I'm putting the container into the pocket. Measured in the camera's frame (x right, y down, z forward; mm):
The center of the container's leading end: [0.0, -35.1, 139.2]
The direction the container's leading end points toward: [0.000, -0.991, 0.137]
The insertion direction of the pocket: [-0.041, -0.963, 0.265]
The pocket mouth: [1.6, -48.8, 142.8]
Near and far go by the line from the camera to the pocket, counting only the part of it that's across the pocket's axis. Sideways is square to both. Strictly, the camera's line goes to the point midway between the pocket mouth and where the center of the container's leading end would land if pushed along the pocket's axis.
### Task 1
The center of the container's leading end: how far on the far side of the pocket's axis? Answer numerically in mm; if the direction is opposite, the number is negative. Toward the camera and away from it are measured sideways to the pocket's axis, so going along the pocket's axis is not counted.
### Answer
0.1
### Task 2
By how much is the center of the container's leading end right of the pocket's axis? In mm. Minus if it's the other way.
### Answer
-2.2
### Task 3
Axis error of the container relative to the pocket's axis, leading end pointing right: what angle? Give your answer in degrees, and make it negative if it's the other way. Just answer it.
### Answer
3
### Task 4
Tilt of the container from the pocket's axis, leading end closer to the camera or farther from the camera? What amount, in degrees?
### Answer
Closer, 7°
